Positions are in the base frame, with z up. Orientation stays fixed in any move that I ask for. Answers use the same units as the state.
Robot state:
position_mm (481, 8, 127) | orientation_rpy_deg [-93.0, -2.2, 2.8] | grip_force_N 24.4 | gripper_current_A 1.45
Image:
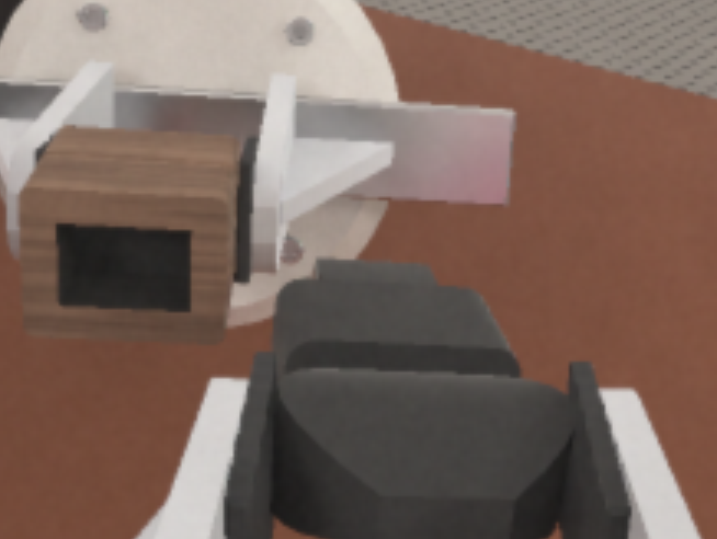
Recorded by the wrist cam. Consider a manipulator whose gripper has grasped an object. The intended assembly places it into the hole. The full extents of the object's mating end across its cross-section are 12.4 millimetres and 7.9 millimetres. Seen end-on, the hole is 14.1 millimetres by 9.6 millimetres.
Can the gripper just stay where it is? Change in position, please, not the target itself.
(0, 0, 0)
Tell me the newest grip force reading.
24.4 N
